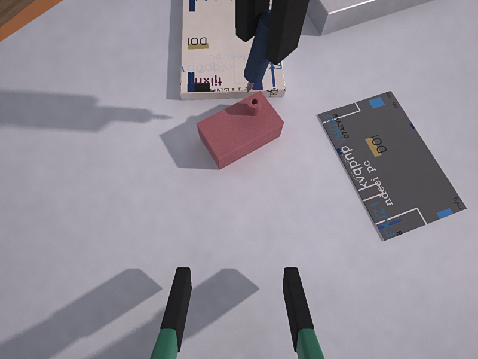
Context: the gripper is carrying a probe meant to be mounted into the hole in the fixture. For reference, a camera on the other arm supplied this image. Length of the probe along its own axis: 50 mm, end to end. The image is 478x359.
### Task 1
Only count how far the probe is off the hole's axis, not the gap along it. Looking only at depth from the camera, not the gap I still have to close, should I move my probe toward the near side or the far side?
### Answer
Toward the near side.
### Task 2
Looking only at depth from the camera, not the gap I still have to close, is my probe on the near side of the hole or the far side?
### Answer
It's on the far side.
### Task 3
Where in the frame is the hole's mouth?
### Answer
[254, 101]
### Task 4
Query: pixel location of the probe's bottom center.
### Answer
[247, 92]
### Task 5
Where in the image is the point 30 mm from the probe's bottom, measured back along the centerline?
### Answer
[261, 52]
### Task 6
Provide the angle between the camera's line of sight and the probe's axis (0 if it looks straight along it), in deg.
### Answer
37°
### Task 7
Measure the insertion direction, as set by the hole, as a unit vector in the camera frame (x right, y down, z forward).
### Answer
[0.00, 0.35, 0.94]
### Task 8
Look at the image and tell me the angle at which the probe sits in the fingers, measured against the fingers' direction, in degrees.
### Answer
10°
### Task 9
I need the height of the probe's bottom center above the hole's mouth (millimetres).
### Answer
5.8 mm
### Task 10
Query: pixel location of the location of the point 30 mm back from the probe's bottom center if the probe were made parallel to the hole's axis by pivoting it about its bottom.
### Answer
[250, 51]
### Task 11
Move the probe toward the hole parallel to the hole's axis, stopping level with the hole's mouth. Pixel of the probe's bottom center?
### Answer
[247, 98]
